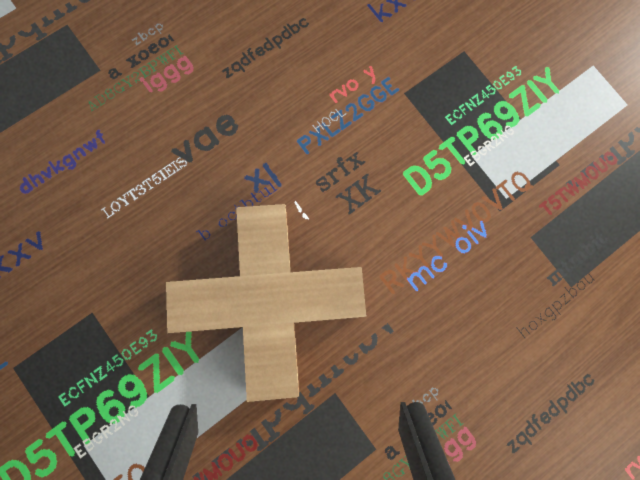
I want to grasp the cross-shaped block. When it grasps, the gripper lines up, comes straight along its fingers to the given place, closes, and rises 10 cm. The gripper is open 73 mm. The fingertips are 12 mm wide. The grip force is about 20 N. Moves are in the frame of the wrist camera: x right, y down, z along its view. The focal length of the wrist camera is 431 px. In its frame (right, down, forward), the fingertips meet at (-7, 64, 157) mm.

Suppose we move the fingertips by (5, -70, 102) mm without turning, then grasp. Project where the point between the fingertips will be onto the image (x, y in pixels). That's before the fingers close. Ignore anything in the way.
(316, 229)

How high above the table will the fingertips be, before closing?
11 mm

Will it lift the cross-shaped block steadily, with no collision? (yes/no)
no

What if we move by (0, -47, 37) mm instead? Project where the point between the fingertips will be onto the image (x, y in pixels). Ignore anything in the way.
(303, 278)

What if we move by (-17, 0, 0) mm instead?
(251, 417)
